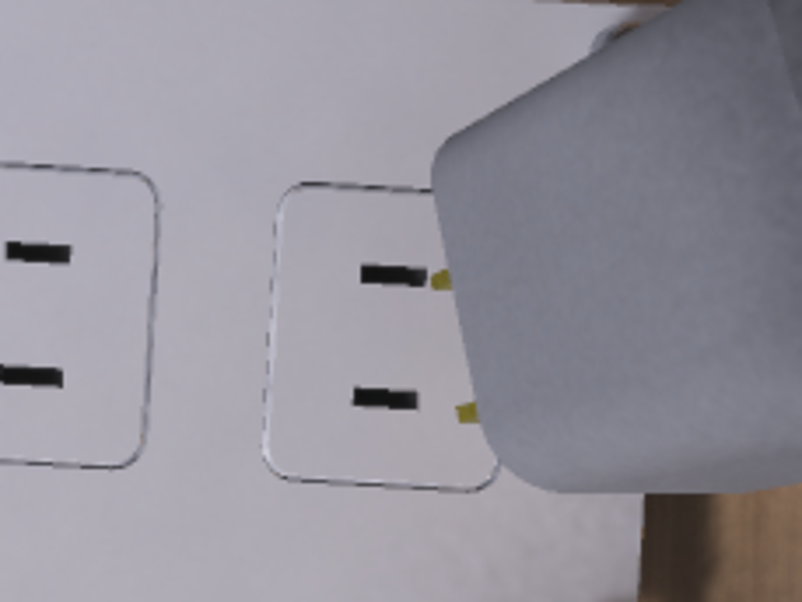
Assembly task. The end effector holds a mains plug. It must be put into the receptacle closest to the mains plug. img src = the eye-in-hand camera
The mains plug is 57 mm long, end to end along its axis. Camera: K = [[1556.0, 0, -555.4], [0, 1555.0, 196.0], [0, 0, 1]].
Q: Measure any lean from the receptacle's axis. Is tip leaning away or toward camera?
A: away
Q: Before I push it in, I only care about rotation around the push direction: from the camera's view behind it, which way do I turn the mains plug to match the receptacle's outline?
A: Clockwise
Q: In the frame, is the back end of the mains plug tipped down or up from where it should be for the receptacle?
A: up
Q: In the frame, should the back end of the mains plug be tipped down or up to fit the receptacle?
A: down
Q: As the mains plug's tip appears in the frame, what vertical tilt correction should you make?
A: Tip tilted up
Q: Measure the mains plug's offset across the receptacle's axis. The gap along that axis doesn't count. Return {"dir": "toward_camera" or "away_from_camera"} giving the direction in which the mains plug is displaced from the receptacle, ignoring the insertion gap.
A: {"dir": "away_from_camera"}
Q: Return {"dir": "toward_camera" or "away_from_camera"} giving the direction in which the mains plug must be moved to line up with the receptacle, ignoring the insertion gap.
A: {"dir": "toward_camera"}
